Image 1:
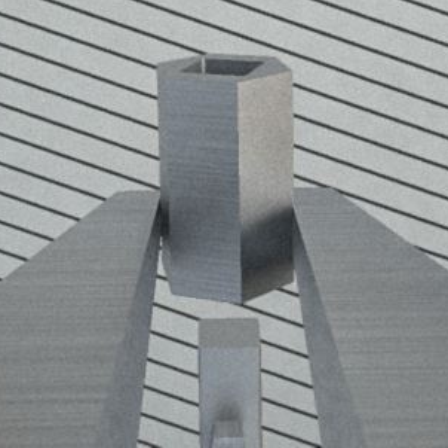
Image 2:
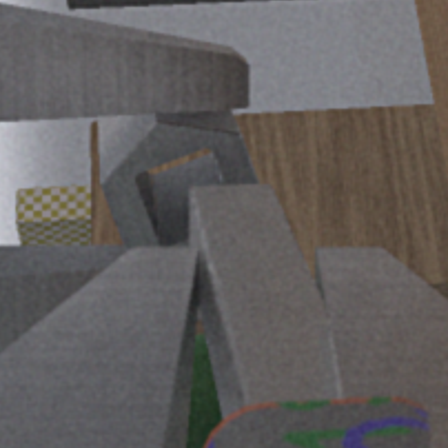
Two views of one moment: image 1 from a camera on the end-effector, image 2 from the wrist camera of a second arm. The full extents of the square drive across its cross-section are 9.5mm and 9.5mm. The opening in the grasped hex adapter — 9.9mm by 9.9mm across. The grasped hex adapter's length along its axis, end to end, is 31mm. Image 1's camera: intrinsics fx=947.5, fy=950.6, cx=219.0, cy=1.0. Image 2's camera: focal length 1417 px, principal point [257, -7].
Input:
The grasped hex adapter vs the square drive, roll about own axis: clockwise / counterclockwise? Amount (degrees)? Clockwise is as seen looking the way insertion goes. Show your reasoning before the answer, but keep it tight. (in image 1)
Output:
Across its leading end, its midline runs from [166, 266] to [290, 282]
Matched to the square drive, that would run from [161, 275] to [292, 273]
So it's rolled about 19° clockwise
Answer: Clockwise, 19°
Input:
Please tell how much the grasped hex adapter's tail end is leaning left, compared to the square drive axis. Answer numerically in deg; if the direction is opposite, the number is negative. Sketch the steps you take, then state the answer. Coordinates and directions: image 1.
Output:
Leading end at [226, 274]
30 mm back along its center line: [223, 74]
If it were straight, that would be at [223, 74]
The difference has a component of 0.0 px right
At about 6.98 px/mm, that's 0.0 / 6.98 = 0.0 mm
Its tail end leans asin(0.0 / 30) = 0° that way
Answer: 0
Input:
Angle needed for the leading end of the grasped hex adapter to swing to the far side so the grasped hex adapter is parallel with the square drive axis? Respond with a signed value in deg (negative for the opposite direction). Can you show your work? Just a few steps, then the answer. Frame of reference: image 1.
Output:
Leading end at [226, 274]
30 mm back along its center line: [223, 74]
If it were straight, that would be at [223, 74]
The difference has a component of 0.0 px to the far side
At about 1.52 px/mm, that's 0.0 / 1.52 = 0.0 mm
Its tail end leans asin(0.0 / 30) = 0° that way
Answer: 0
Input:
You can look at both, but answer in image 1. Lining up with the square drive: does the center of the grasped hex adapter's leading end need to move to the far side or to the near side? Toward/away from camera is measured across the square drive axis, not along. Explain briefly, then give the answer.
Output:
Image 1: leading end at [226, 274], square drive at [229, 332]
Image 2: leading end at [185, 198], square drive at [231, 225]
Let g be the gap along the axis, d the offset away from image 1's camera, and s the offset to the right in image 1
s ≈ -0.2 mm
In image 1 it looks 8.1 mm out along the axis: 0.89 g + 0.46 d = 8.1
In image 2 it looks -4.2 mm across the axis (right is positive): 0.96 d + 0.29 s = -4.2
Solving: g = 11.3 mm, d = -4.3 mm
Answer: Far side
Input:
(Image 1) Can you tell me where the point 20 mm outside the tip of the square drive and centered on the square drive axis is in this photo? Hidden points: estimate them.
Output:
[226, 207]
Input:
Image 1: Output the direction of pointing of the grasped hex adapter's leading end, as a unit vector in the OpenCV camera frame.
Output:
[0.02, 0.99, 0.14]
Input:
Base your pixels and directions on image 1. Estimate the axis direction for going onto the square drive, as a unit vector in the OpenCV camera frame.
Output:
[0.02, 0.99, 0.14]
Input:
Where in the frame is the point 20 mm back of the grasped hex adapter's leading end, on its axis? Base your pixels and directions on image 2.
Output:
[175, 153]
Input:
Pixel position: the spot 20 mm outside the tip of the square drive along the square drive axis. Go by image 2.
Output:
[215, 175]
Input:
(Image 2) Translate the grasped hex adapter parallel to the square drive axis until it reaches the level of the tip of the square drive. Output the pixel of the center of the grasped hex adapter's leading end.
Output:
[192, 228]
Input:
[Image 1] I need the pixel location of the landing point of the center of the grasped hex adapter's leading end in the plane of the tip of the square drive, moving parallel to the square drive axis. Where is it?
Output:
[228, 346]
